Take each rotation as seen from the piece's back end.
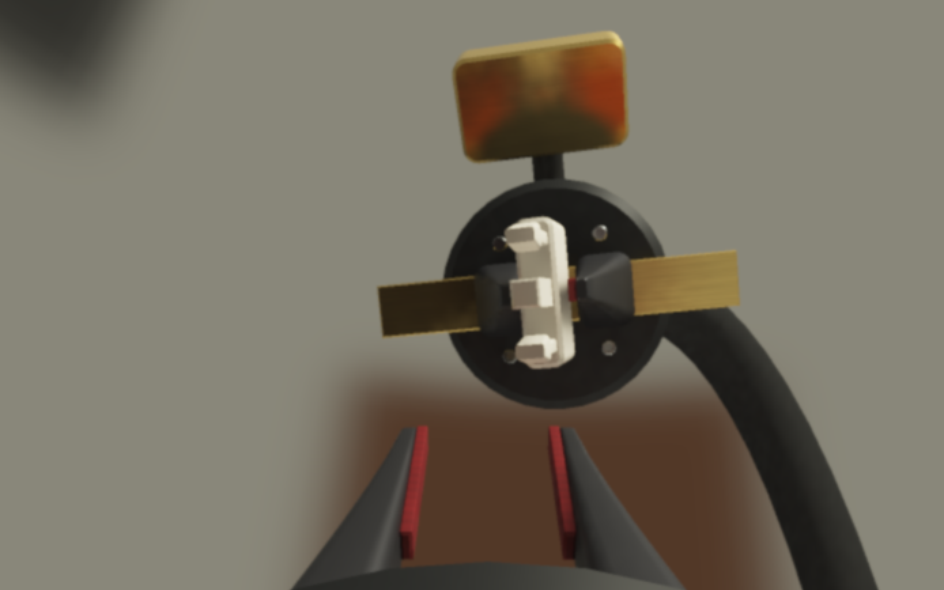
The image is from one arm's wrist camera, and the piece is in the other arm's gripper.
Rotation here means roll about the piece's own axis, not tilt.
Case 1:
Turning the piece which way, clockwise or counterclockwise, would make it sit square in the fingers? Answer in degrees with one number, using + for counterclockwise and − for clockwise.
0
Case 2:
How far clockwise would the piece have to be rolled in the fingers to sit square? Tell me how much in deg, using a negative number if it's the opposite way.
0
